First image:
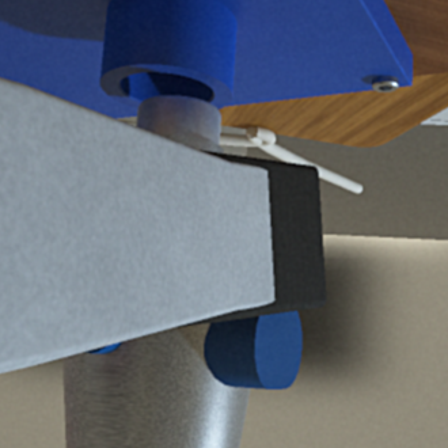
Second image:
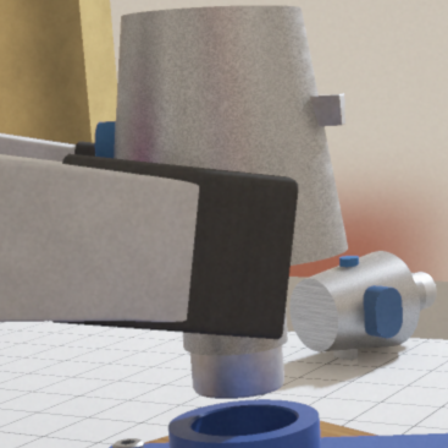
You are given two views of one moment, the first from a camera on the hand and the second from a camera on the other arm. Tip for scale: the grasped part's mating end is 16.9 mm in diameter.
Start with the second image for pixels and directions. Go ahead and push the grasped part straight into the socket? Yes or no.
No. Move the grasped part 4.4 mm closer to the camera. Then push it straight in.
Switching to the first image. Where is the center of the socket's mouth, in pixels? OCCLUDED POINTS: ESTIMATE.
[166, 91]
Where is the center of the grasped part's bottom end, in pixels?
[179, 110]
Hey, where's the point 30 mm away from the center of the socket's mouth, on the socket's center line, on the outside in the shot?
[155, 233]
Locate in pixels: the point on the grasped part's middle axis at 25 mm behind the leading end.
[170, 231]
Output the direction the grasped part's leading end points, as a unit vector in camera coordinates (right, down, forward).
[0.05, -0.98, 0.19]
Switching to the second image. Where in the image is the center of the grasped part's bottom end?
[239, 387]
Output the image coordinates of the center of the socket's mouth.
[243, 419]
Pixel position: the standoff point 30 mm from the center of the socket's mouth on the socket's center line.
[232, 255]
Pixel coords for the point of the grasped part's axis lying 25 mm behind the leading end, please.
[229, 252]
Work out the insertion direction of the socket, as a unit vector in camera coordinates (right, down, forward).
[0.05, 0.98, 0.17]
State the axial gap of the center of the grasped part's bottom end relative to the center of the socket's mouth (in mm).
4.9
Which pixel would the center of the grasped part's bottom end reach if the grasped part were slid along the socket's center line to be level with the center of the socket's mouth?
[241, 413]
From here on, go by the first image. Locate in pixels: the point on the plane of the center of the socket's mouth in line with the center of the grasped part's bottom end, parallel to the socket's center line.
[181, 87]
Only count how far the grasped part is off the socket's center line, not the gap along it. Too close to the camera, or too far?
Too close.
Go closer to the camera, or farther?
Farther.
